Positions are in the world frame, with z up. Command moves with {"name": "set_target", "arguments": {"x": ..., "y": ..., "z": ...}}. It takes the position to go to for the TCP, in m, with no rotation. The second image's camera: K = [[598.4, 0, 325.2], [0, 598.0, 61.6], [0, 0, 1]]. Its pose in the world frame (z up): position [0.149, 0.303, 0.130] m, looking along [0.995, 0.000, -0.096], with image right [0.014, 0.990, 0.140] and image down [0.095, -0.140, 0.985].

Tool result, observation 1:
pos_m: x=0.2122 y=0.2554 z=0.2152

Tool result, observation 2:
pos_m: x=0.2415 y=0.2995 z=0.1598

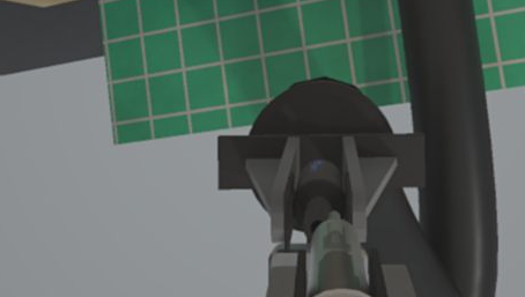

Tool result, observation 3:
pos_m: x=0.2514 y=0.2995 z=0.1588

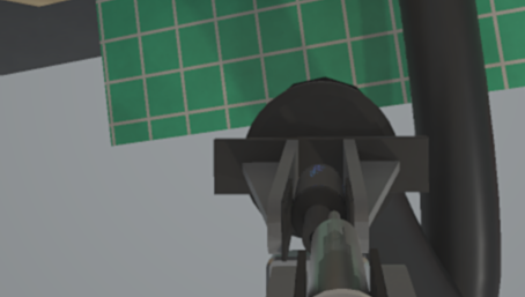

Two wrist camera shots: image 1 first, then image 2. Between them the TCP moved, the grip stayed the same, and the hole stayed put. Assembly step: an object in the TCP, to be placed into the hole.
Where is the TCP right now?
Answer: x=0.2514 y=0.2995 z=0.1588
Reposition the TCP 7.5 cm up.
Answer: {"name": "set_target", "arguments": {"x": 0.2514, "y": 0.2995, "z": 0.2338}}
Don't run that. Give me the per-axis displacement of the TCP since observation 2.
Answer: x=0.0099 y=0.0000 z=-0.0010
